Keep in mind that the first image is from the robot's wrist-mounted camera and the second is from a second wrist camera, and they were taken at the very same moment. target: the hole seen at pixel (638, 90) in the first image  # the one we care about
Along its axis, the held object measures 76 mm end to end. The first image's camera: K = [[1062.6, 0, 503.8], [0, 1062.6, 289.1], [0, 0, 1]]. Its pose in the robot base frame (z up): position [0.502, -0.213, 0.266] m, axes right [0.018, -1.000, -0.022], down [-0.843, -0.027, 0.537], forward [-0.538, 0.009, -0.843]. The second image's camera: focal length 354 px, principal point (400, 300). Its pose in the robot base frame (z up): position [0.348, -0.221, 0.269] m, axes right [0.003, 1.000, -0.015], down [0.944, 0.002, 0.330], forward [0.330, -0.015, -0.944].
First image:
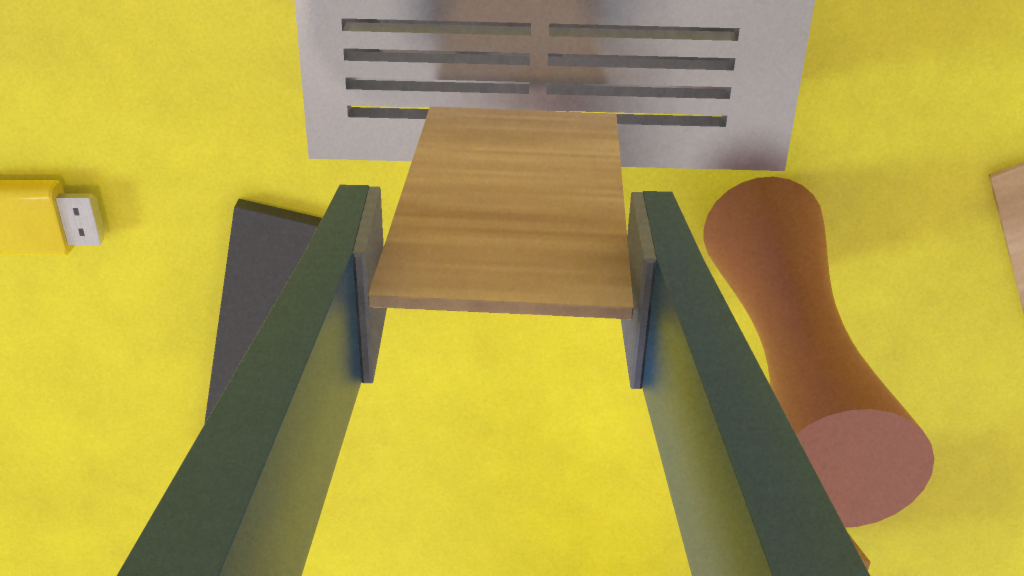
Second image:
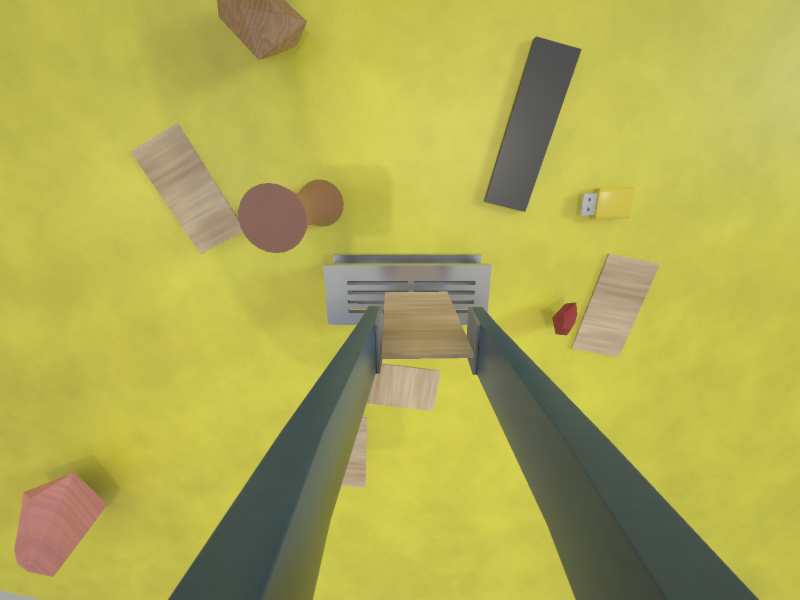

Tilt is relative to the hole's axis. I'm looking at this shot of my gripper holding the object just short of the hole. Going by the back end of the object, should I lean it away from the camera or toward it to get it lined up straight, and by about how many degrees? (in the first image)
Away from the camera, 2°

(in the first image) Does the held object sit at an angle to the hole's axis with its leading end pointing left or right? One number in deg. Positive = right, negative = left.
+2

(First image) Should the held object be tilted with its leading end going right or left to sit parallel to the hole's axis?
left

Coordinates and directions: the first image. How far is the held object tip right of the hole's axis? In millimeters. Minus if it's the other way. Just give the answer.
-24

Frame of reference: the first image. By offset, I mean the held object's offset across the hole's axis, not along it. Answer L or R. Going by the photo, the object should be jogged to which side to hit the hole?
R
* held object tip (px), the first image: (522, 114)
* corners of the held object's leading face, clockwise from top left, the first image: (430, 105), (616, 113), (615, 122), (430, 115)
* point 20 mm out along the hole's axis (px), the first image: (647, 129)
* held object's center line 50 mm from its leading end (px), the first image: (509, 225)
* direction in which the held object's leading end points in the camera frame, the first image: [0.06, -0.51, 0.86]
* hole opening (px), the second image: (377, 292)
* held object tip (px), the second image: (416, 293)
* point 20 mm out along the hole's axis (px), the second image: (375, 303)
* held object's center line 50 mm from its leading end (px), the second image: (422, 329)
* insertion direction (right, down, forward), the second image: [0.02, -0.33, 0.94]
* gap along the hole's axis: 9 mm
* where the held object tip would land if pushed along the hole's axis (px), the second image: (415, 289)
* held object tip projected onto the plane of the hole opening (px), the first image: (523, 98)

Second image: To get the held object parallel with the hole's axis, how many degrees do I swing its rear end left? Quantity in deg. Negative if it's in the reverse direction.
+2
